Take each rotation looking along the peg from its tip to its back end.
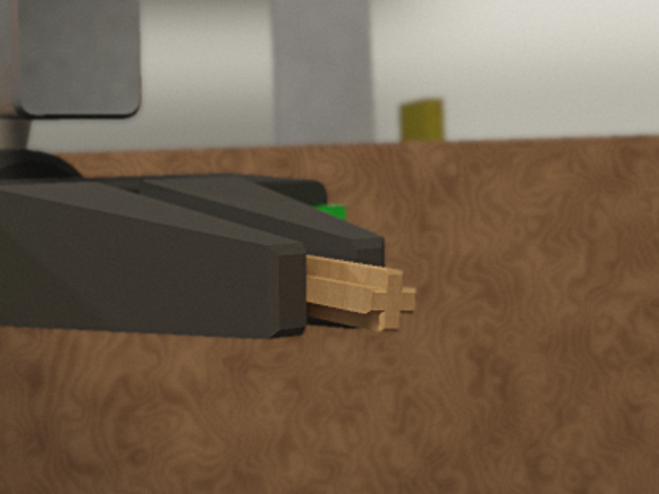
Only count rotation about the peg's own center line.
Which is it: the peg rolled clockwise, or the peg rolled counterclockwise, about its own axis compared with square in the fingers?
clockwise

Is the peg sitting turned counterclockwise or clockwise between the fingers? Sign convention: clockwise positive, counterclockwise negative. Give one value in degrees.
5
